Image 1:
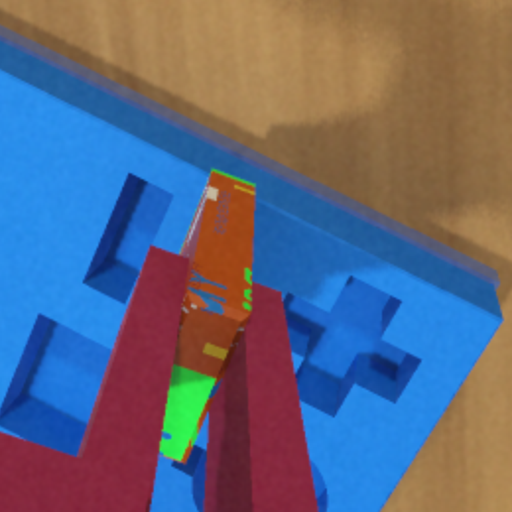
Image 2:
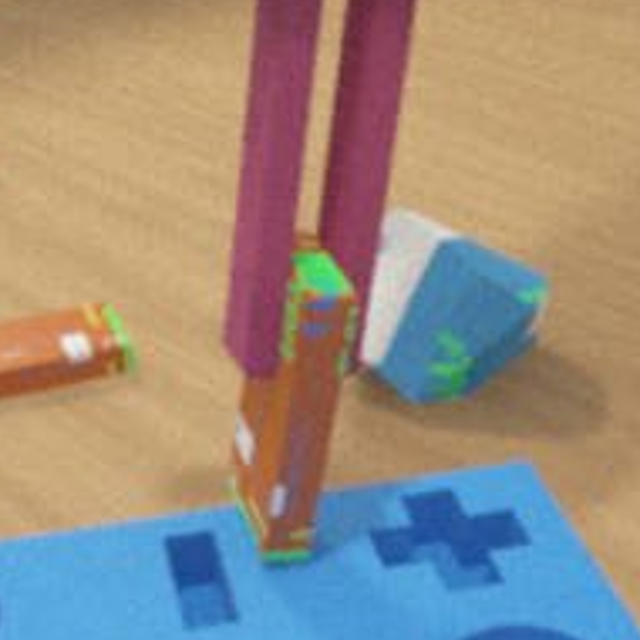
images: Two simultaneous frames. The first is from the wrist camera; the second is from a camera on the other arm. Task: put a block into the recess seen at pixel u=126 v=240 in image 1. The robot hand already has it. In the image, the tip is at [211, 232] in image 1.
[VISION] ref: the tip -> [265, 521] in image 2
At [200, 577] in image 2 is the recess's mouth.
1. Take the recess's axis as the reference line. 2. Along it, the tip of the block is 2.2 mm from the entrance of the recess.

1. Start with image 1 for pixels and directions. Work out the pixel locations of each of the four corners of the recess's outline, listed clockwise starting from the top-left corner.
[128, 172], [174, 195], [125, 304], [82, 283]
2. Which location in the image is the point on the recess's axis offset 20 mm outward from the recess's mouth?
[93, 275]
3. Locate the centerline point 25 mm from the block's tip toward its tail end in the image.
[201, 287]
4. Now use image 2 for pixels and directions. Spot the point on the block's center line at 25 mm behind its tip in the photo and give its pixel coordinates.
[284, 411]
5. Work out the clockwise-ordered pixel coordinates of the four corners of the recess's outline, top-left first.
[162, 537], [213, 529], [241, 621], [185, 630]
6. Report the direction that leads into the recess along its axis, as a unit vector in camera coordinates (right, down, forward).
[0.03, 0.80, 0.60]
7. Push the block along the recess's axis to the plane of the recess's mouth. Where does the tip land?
[265, 530]
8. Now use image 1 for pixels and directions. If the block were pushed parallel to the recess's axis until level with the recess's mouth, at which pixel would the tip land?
[213, 228]
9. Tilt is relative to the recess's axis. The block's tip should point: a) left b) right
b
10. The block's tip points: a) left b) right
a
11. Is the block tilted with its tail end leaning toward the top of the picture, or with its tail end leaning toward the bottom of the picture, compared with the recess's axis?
down
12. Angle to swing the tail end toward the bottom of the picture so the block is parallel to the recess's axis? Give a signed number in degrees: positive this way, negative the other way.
-4
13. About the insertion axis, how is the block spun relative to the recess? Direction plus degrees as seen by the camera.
CCW 3°
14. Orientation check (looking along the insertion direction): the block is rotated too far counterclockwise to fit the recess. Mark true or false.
True
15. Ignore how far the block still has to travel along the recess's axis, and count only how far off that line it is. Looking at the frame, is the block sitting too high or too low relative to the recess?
Too high
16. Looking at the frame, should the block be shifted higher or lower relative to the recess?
Lower
